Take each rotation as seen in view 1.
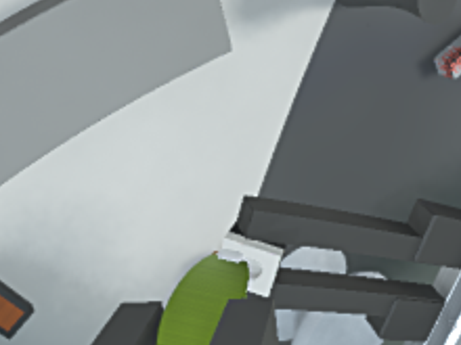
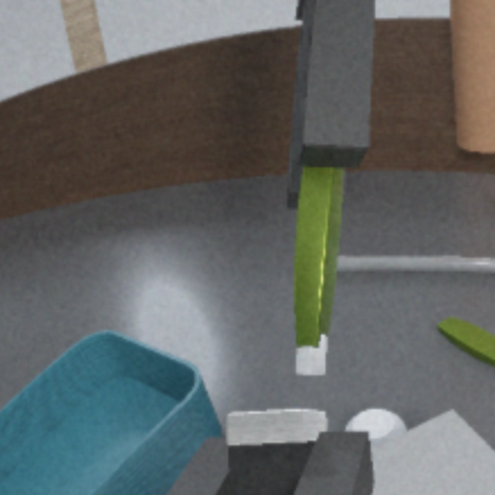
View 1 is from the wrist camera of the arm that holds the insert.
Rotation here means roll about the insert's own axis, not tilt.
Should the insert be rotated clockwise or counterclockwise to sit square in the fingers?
Counterclockwise
